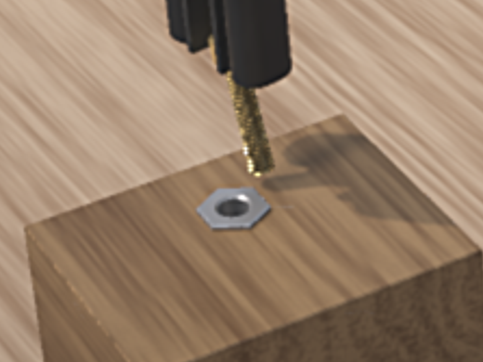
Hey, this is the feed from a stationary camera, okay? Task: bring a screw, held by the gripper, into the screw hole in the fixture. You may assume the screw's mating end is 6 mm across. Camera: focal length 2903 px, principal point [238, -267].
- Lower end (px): [262, 170]
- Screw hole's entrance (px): [233, 206]
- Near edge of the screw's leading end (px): [262, 174]
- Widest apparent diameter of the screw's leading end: 26 px
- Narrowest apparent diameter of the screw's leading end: 8 px
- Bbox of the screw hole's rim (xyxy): [216, 196, 249, 215]
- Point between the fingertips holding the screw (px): [230, 52]
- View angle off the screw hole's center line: 55°
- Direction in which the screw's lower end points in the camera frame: [0.24, 0.96, 0.18]
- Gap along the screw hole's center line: 2.0 mm
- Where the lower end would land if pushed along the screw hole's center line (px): [263, 178]
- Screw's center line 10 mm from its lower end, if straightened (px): [258, 132]
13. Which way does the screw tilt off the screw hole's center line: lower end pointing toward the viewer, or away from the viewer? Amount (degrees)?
15° toward
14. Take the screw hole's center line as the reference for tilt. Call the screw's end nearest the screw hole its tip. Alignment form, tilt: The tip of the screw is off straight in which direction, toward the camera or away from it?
The tip is off straight by 15° toward the camera.
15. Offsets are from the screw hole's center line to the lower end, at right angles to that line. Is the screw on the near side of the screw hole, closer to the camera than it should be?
No
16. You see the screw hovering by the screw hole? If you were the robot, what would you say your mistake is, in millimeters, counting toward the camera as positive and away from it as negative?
-9.5 mm
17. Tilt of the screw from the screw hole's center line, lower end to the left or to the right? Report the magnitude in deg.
8° right
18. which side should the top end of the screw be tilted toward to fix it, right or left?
right
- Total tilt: 17°
